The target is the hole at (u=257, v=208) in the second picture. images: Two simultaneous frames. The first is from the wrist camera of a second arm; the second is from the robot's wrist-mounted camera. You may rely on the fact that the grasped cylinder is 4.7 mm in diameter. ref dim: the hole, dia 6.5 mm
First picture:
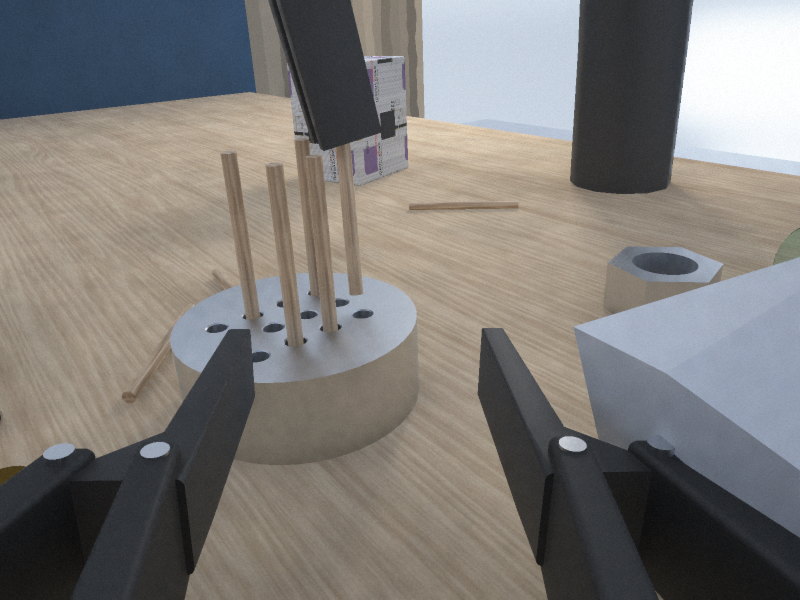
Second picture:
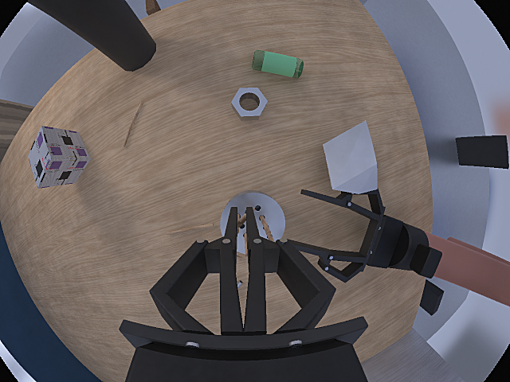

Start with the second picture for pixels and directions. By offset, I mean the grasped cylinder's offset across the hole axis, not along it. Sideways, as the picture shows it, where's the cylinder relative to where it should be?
Too far left
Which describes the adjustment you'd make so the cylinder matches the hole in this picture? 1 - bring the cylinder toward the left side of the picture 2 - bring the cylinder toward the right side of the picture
2
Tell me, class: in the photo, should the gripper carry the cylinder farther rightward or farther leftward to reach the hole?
It should carry it farther rightward.
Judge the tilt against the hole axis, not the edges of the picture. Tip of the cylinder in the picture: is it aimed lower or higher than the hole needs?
lower
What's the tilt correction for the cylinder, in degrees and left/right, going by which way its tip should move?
12.6° left
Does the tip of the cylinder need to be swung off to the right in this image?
No.
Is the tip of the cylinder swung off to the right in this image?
Yes.
